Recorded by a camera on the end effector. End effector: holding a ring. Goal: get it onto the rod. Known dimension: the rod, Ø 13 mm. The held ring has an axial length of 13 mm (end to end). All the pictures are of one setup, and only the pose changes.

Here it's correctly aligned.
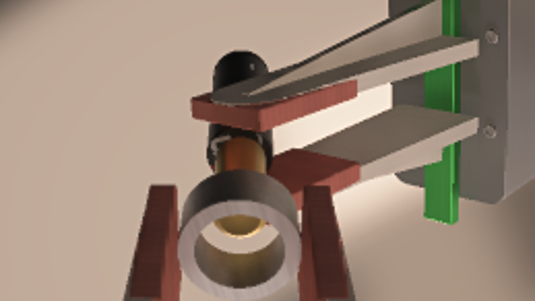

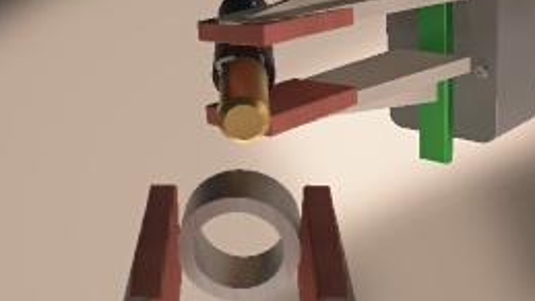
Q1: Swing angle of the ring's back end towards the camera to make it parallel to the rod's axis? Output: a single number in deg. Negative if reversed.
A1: -3

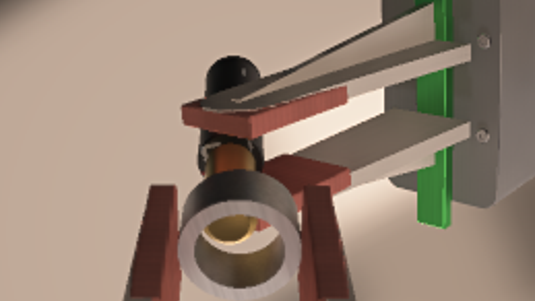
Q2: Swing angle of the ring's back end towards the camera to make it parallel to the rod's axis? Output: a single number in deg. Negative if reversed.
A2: 0

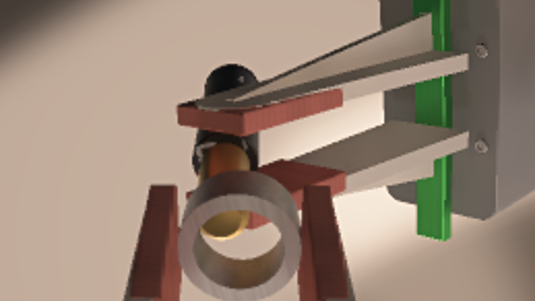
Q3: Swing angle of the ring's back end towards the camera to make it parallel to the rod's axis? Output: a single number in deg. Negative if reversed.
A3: -3
